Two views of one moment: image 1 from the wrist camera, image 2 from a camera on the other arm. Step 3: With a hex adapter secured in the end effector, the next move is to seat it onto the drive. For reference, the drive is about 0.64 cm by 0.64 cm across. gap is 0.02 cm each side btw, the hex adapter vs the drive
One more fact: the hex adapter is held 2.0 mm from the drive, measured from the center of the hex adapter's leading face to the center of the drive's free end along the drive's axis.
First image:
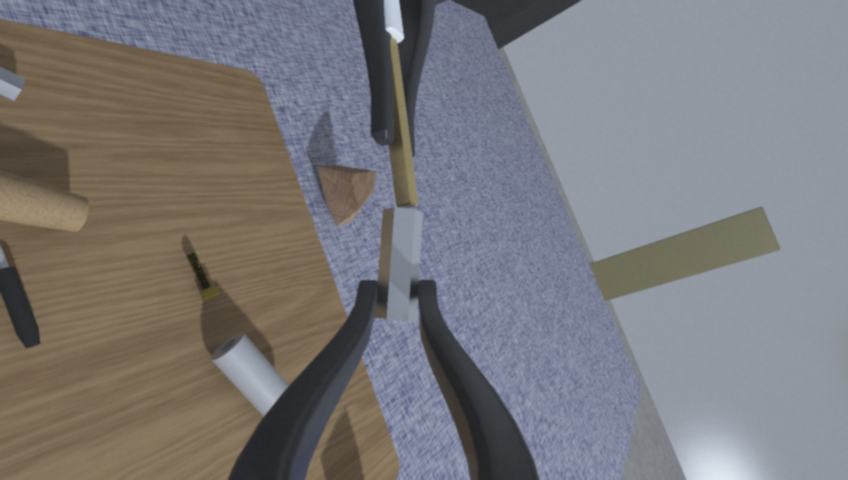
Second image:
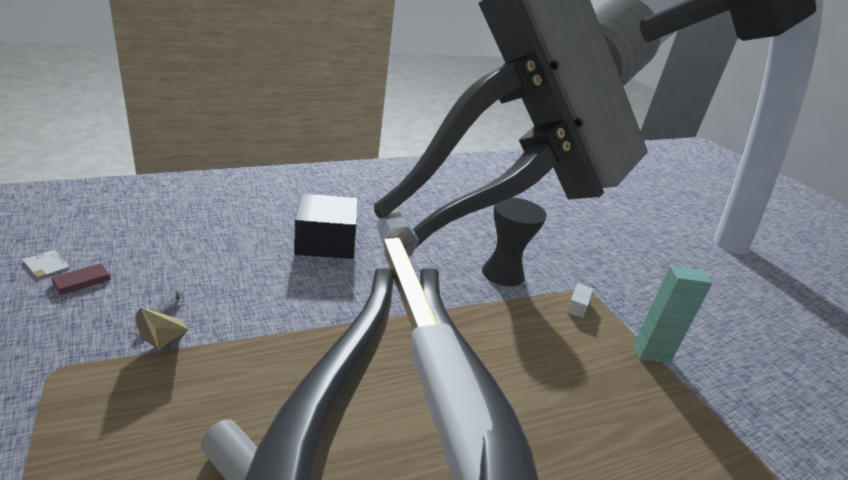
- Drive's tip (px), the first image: (407, 206)
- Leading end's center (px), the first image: (403, 210)
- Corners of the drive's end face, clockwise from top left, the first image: (397, 207), (410, 204), (417, 206), (404, 208)
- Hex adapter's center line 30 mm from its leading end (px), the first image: (397, 294)
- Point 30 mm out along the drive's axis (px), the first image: (418, 288)
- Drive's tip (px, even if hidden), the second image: (392, 245)
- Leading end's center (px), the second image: (401, 242)
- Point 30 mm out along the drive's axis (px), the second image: (380, 218)
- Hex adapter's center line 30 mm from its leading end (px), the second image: (393, 227)
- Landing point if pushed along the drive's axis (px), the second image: (401, 244)
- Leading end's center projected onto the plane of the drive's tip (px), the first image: (402, 205)
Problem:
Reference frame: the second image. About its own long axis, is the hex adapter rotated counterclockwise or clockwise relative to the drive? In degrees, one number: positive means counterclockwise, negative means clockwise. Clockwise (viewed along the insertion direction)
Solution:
-35
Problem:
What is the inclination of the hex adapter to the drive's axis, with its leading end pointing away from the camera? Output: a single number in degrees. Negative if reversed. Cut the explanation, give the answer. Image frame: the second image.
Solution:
-11
